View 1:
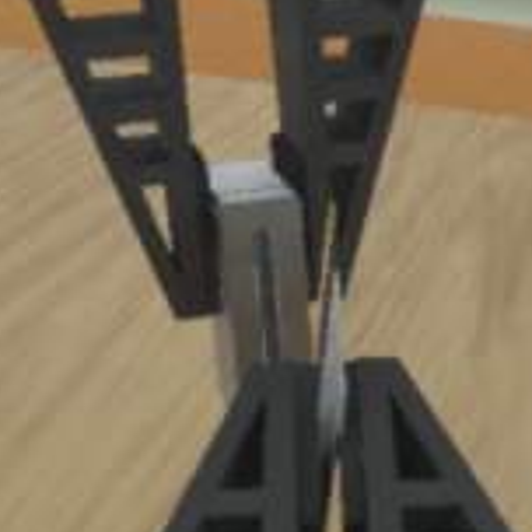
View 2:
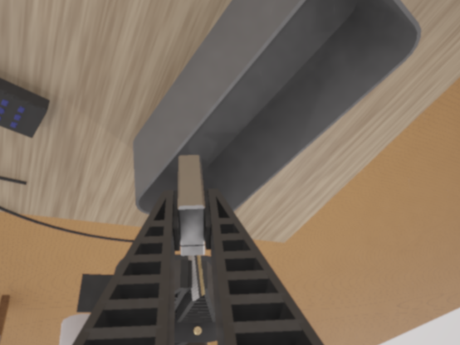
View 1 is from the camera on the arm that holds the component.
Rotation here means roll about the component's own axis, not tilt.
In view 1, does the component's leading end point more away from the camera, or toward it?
Away
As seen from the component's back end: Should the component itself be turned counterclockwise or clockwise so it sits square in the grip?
Counterclockwise
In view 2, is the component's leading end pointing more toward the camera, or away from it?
Toward
